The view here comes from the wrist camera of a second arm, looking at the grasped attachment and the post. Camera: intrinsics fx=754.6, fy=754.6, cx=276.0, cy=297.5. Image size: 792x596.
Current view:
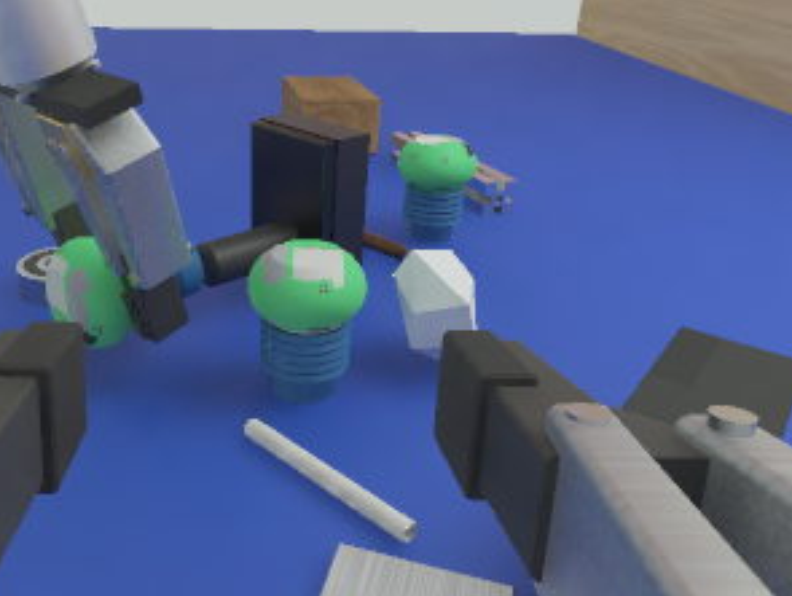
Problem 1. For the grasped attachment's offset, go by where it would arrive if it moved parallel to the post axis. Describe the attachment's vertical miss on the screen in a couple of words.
Too far up

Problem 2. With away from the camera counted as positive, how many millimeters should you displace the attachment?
5.1 mm

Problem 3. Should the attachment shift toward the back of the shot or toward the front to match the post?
Toward the back

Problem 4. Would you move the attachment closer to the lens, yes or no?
No
